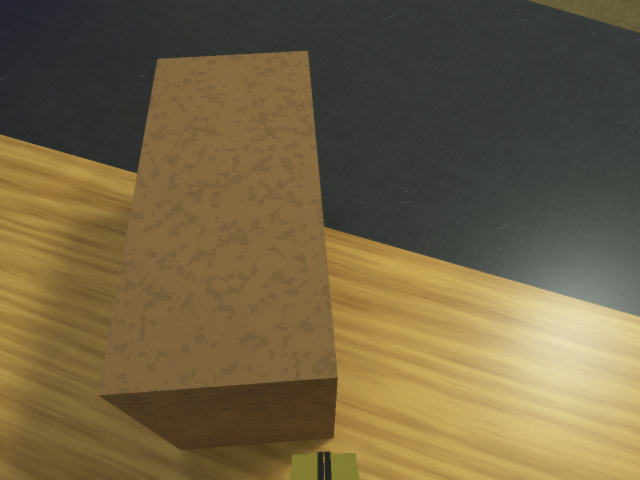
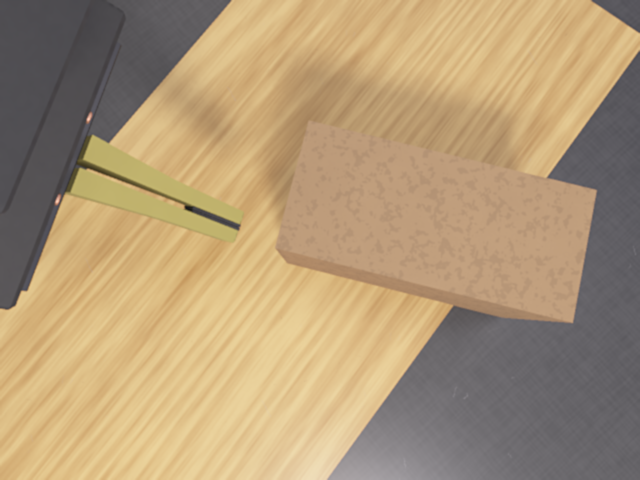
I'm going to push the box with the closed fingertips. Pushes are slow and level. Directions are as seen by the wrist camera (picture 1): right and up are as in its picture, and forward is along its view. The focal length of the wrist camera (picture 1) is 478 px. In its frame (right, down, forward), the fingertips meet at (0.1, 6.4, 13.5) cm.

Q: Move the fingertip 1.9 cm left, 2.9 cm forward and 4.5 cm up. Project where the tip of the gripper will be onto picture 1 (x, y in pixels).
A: (269, 294)

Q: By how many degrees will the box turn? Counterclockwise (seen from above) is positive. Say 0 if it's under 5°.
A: 0

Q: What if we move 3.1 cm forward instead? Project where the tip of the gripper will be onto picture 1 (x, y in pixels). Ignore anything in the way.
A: (323, 424)

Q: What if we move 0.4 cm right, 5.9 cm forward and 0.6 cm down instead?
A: (332, 413)

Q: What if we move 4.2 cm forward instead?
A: (323, 413)
